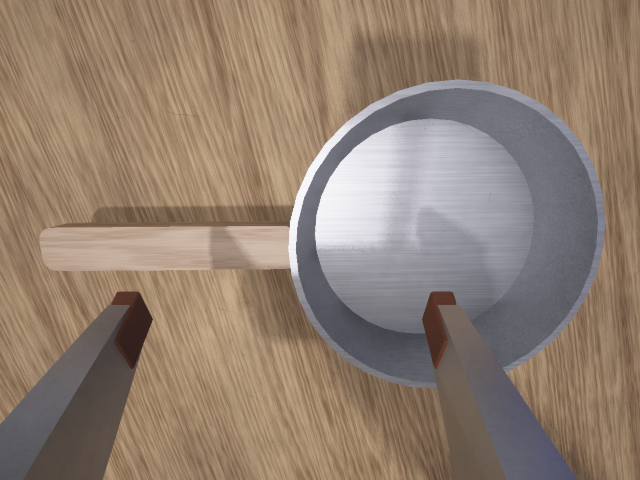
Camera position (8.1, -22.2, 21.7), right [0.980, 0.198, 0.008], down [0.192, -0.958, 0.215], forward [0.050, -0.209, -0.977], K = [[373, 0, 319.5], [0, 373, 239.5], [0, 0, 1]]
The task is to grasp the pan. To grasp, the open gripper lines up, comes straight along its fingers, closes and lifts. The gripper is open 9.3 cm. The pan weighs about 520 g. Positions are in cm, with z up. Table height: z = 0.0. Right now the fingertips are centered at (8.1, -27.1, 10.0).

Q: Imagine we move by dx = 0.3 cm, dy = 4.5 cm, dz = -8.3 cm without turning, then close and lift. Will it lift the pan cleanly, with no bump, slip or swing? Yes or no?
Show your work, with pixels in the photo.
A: Open fingertips: (231, 166) and (408, 167)
Their height above the table: 1.7 cm
Way in: clear.
The fingers overlap it by 3.1 cm from their tips.
Width at the pads: 2.1 cm
Once gripped, the pads press on it about 10° from head-on.
Weight: about 520 g
Center of mass: (413, 236)
That's more twist than the pads can resist.
Answer: No

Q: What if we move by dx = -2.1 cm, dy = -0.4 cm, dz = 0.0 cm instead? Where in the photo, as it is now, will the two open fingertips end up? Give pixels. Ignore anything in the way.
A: (83, 305) and (362, 306)

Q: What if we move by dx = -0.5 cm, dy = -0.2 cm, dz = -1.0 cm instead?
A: (145, 296) and (404, 297)

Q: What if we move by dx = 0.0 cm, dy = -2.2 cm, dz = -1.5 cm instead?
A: (158, 343) and (399, 343)
